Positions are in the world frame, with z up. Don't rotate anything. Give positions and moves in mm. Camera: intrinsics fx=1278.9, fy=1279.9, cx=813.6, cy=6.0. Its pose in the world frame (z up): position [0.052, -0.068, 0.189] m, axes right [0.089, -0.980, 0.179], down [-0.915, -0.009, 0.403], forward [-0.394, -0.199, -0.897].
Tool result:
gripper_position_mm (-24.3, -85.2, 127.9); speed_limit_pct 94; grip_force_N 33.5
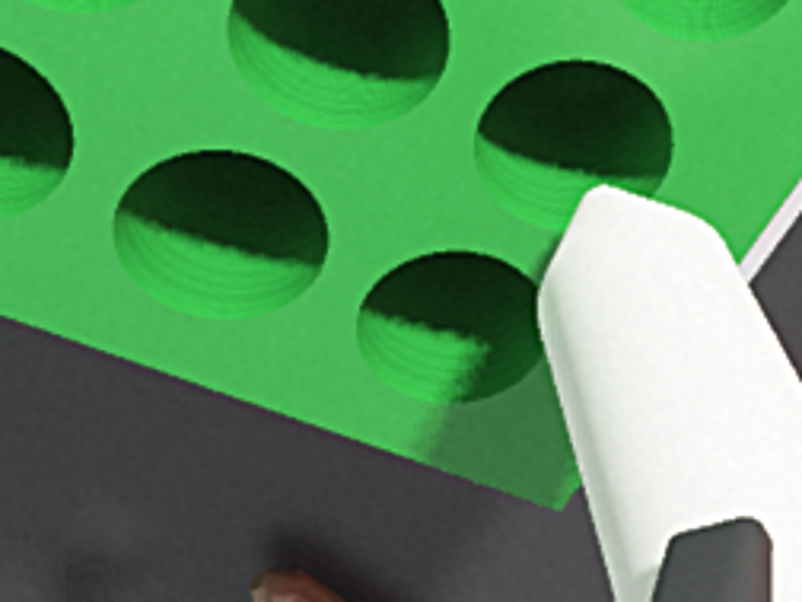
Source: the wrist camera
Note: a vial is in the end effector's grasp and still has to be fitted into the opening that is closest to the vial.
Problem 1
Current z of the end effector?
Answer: 127.9 mm

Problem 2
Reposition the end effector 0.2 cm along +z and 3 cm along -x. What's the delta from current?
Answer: (-30.0, 0.0, 2.0)

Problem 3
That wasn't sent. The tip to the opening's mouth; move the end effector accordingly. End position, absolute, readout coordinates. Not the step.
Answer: (-20.6, -82.4, 121.3)
